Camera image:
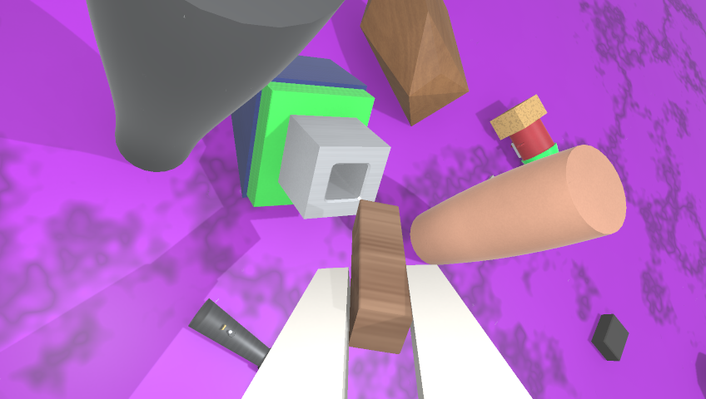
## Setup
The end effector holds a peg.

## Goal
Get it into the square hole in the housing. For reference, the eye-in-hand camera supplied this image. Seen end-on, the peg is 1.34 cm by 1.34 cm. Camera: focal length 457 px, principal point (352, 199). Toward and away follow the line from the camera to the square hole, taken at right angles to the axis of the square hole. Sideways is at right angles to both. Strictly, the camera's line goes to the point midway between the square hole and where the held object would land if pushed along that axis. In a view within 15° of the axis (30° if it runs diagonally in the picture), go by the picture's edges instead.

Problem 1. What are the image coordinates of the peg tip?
(375, 219)

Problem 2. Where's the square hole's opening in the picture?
(347, 182)

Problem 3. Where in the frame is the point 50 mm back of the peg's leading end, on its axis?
(379, 329)

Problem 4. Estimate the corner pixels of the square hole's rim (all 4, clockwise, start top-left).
(334, 165), (369, 164), (360, 199), (325, 201)

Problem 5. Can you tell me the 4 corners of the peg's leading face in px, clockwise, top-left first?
(360, 199), (399, 206), (389, 238), (352, 231)

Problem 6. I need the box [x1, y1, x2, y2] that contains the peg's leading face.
[352, 199, 399, 238]

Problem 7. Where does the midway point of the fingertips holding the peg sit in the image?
(377, 277)

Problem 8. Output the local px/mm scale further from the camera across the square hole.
2.0

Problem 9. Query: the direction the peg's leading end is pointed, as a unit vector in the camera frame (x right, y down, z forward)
[0.02, -0.51, 0.86]

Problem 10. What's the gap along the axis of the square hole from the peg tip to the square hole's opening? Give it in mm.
21.5 mm

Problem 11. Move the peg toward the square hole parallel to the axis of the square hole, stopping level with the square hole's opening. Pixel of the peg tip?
(346, 187)

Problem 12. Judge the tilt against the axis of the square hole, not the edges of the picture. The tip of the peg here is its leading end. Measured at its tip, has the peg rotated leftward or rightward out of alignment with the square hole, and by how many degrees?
Rightward, 20°

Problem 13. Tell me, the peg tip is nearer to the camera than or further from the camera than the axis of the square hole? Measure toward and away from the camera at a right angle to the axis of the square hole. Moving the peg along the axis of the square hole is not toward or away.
Further

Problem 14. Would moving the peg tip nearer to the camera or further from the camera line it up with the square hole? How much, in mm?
Nearer, 1.3 mm

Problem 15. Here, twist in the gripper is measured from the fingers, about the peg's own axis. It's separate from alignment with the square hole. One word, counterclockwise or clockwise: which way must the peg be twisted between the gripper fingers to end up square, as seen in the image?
counterclockwise

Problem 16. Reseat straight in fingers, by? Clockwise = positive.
-15°

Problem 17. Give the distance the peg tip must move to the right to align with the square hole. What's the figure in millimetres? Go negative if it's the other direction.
1.3

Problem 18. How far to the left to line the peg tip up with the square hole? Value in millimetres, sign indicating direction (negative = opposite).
-1.3

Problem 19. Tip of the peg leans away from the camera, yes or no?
Yes
